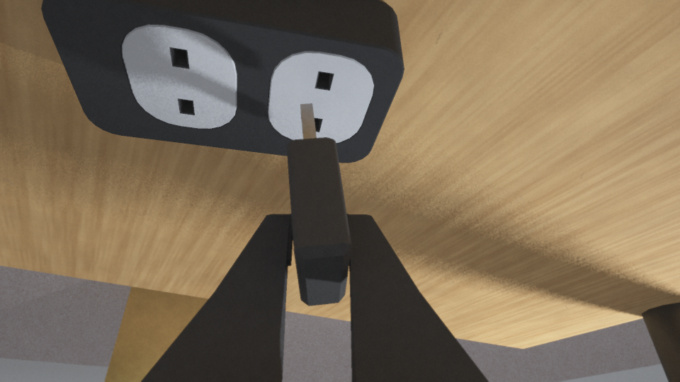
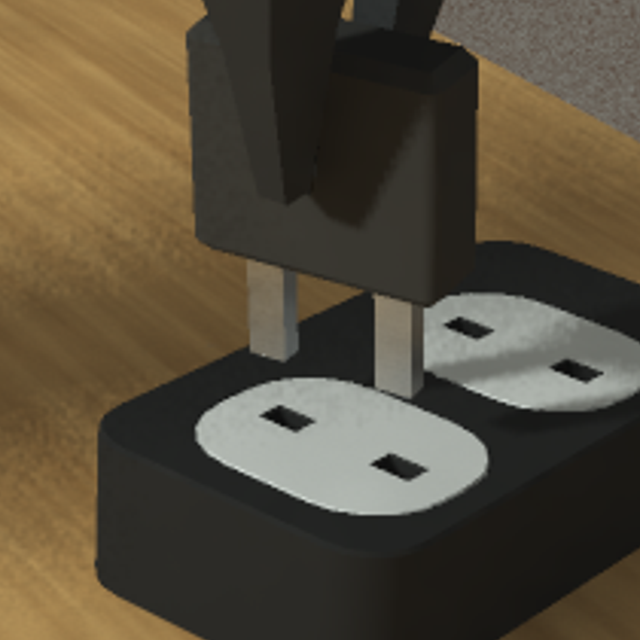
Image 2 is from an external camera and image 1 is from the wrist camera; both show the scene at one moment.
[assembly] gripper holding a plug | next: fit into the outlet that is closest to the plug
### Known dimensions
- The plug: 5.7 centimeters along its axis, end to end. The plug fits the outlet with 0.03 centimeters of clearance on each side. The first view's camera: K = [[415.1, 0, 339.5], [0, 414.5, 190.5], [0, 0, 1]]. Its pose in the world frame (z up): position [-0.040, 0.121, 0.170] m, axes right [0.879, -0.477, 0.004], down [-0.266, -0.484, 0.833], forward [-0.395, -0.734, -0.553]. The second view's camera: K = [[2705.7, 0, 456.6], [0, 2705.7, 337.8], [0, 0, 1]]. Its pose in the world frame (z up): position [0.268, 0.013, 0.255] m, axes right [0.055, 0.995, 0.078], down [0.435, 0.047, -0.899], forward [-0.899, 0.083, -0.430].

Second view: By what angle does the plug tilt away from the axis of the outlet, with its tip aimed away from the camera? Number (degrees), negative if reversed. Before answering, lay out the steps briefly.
If it were straight, the plug would be seen about 64° from end-on
It's seen about 58° from end-on
Its rear end leans 64 - 58 = 6° closer to the camera, so its tip points farther from the camera
Answer: 6

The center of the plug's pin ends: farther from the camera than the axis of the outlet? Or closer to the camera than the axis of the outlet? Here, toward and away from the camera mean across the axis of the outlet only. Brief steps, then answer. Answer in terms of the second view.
The second view: tip at (336, 371), outlet at (342, 442)
The first view: tip at (307, 131), outlet at (318, 104)
Let g be the gap along the axis, d the offset away from the second view's camera, and s the offset to the right in the second view
s ≈ -1.8 mm
In the second view it looks 10.8 mm out along the axis: 0.88 g + 0.47 d = 10.8
In the first view it looks -3.7 mm across the axis (right is positive): -0.87 d - 0.49 s = -3.7
Solving: g = 9.5 mm, d = 5.3 mm
Answer: farther

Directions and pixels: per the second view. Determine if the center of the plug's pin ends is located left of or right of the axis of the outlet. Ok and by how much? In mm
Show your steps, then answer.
Tip at (336, 371), outlet at (342, 442)
Gap along the axis ≈ 9.4 mm
Pushed straight in, it lands at (332, 425)
Its miss has a component of 11.4 px left
Scale that way ≈ 6.52 px/mm
Offset = 11.4 / 6.52 = 1.7 mm
Answer: left, 1.7 mm

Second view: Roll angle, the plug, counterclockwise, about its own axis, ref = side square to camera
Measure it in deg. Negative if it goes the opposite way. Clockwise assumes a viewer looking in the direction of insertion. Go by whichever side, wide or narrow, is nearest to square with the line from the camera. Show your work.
Across its tip, its midline runs from (256, 348) to (417, 394)
Square to the camera, that would run from (243, 372) to (428, 369)
So it's rolled about 30° clockwise
Answer: -30

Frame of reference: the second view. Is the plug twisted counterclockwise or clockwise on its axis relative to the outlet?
counterclockwise

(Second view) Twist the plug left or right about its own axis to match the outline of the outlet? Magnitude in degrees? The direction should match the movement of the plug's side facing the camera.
left, 10 degrees

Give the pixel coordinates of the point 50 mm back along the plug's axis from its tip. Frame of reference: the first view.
(321, 262)

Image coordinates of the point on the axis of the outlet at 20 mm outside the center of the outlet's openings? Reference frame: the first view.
(317, 147)

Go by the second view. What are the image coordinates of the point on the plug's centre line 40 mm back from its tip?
(332, 137)

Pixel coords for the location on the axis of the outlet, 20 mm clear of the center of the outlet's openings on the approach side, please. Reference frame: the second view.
(350, 324)

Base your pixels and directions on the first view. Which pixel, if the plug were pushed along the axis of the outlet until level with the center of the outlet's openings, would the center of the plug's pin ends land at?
(308, 112)

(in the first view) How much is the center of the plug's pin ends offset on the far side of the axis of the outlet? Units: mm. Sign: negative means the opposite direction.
4.2

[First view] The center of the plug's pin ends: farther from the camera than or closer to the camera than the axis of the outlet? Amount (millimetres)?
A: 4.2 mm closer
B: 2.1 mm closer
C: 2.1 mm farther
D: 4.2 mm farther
D
